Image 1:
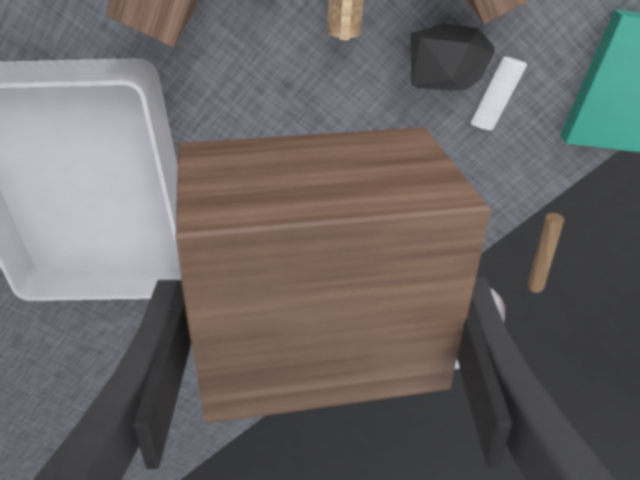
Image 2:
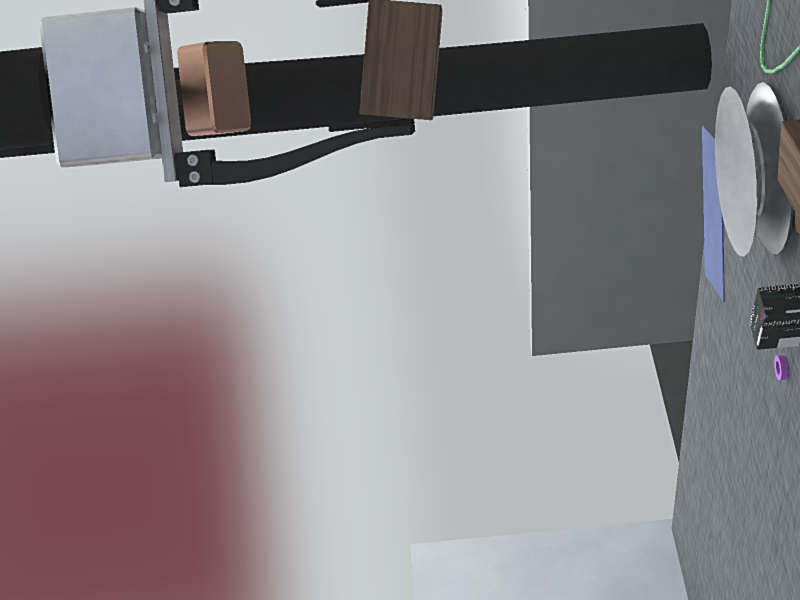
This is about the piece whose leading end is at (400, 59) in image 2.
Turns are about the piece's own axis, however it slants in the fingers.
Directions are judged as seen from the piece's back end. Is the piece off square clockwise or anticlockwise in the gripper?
Anticlockwise
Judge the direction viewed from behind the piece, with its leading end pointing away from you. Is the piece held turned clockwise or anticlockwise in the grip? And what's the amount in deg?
Anticlockwise, 10.6°
